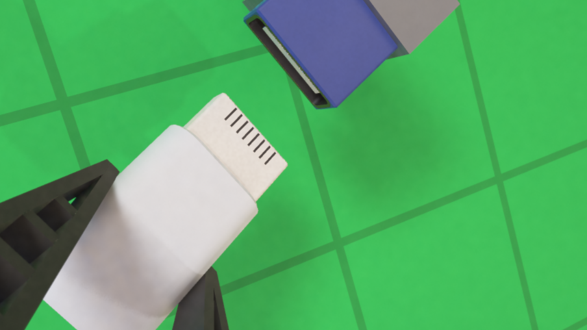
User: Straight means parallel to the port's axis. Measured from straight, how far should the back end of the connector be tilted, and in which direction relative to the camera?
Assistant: 11°, away from the camera

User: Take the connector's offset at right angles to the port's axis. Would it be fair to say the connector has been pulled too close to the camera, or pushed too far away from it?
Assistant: pushed

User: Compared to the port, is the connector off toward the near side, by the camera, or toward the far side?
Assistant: Toward the far side, 12.3 mm.

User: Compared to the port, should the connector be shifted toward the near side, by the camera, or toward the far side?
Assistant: Toward the near side, 12.3 mm.

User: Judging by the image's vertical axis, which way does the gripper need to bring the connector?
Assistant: Up

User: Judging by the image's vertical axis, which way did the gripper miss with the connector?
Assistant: Down

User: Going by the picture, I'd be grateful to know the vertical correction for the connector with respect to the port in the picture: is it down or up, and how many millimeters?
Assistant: Up, 4.7 mm
